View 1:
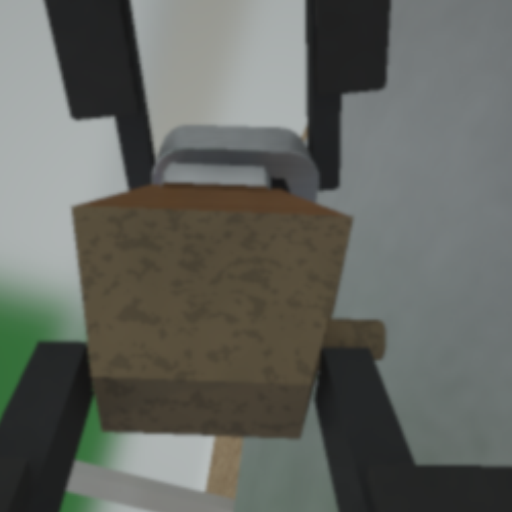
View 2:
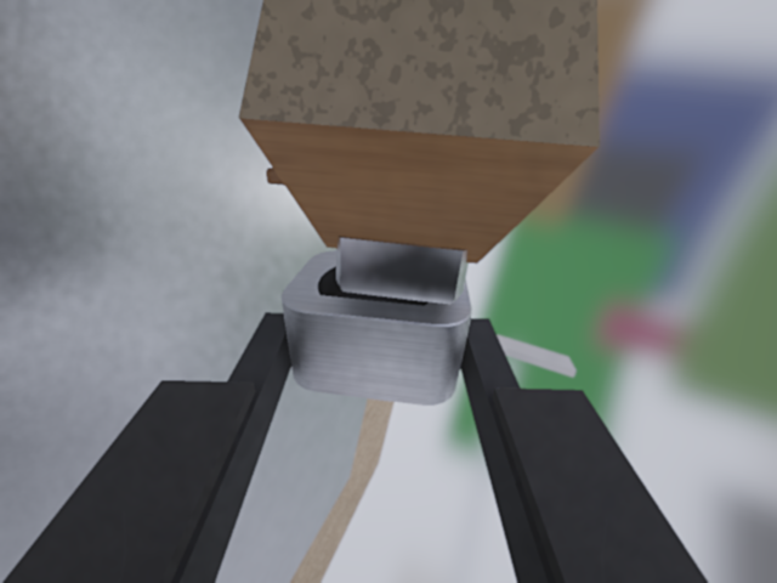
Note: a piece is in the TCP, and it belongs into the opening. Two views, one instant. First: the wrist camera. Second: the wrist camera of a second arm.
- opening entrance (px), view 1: (237, 207)
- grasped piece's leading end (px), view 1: (216, 193)
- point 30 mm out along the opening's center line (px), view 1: (241, 257)
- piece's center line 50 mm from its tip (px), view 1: (207, 313)
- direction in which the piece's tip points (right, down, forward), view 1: [0.02, -0.63, 0.78]
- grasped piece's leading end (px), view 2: (399, 283)
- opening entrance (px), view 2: (377, 283)
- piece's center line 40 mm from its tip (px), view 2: (419, 81)
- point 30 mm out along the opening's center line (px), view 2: (380, 155)
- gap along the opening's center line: 3 mm
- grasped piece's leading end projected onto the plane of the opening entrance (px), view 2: (398, 295)
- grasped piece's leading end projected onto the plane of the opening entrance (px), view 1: (216, 189)
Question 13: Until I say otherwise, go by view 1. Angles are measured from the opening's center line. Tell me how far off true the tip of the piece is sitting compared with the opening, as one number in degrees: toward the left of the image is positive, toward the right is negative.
-2°
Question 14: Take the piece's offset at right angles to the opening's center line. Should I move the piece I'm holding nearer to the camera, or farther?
I should move it farther.
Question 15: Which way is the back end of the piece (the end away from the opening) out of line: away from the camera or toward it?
Away from the camera
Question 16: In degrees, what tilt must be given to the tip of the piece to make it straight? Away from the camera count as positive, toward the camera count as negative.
+6°
